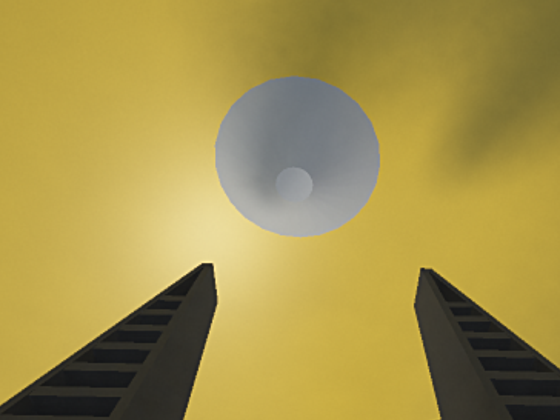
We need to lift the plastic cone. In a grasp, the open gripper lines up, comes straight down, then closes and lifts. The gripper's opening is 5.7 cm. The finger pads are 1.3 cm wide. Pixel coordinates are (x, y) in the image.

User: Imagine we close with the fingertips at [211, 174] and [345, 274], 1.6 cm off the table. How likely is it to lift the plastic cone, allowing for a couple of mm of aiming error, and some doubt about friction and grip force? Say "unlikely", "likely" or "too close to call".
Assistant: unlikely
